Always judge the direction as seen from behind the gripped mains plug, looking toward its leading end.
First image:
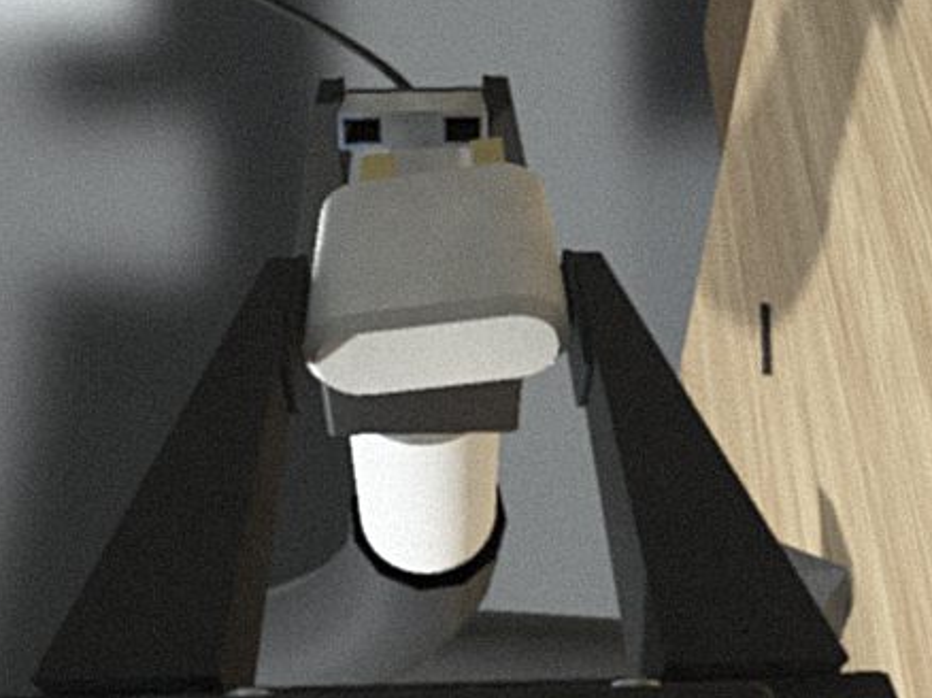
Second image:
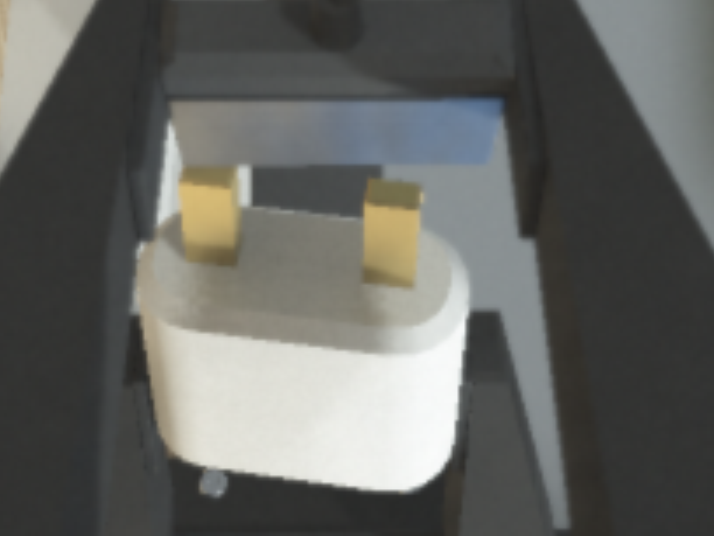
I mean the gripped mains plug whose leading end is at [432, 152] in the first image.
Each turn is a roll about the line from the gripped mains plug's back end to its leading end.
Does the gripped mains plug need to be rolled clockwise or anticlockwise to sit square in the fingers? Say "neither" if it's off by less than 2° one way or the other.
clockwise

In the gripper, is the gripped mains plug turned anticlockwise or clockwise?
anticlockwise
